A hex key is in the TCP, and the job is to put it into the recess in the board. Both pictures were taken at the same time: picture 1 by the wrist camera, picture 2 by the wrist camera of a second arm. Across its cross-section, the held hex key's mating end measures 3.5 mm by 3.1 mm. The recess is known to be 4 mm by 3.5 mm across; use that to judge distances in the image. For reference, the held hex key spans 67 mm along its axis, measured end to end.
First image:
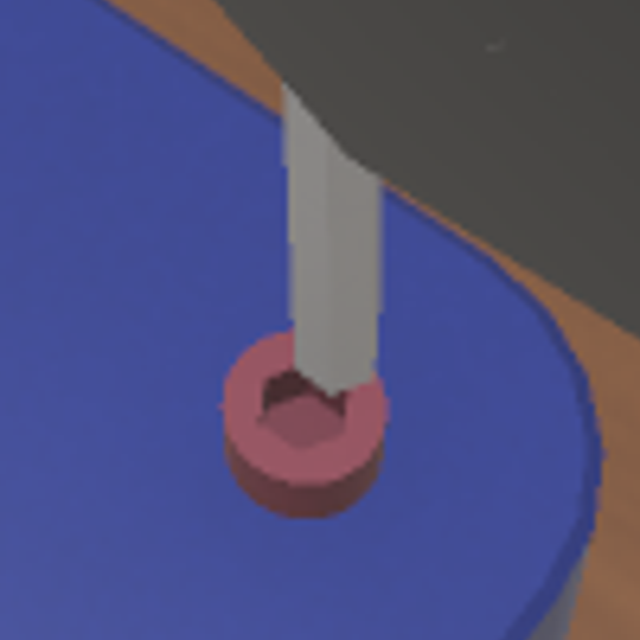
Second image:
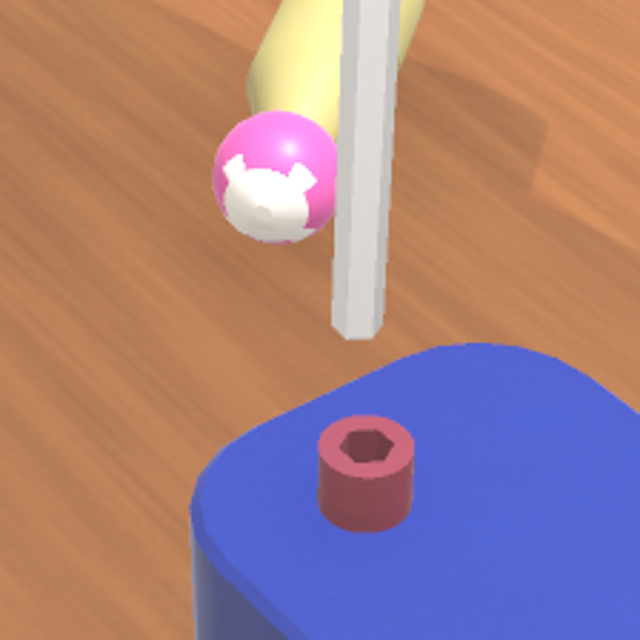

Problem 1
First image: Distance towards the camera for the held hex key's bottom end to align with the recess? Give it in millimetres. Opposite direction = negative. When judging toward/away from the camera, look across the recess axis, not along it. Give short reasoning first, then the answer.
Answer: The first image: tip at (336, 355), recess at (304, 406)
The second image: tip at (357, 327), recess at (366, 446)
Let g be the gap along the axis, d the offset away from the first image's camera, and s the offset to the right in the first image
s ≈ 1.2 mm
In the first image it looks 2.1 mm out along the axis: 0.31 g + 0.95 d - 0.01 s = 2.1
In the second image it looks 8.0 mm out along the axis: 0.76 g - 0.62 d + 0.19 s = 8.0
Solving: g = 9.5 mm, d = -0.9 mm
Answer: -0.9
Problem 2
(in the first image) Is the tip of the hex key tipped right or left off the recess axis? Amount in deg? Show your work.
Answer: Tip at (336, 355)
10 mm back along its center line: (335, 266)
If it were straight, that would be at (340, 269)
The difference has a component of 4.9 px left
At about 27.31 px/mm, that's 4.9 / 27.31 = 0.2 mm
Its top leans asin(0.2 / 10) = 1° that way, so its tip points right
Answer: Right, 1°
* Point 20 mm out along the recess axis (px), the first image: (307, 241)
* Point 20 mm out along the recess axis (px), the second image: (374, 210)
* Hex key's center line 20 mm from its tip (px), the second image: (368, 73)
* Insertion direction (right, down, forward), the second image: [-0.03, 0.74, 0.67]
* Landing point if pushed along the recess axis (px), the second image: (354, 434)
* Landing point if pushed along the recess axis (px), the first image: (333, 428)
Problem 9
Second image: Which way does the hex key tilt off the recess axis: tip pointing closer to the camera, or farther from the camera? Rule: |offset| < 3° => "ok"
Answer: ok
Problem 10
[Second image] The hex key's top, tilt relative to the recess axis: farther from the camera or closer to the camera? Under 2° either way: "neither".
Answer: neither
